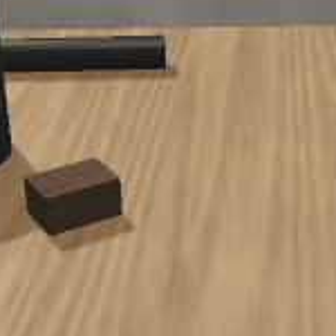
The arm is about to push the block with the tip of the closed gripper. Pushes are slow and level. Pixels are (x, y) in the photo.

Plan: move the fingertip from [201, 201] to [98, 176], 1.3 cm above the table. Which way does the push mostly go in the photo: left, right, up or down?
left

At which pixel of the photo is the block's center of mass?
[73, 195]

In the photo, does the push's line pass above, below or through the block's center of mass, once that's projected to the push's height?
Above it

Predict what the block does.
It slides, and turns counterclockwise by about 20° (seen from above).
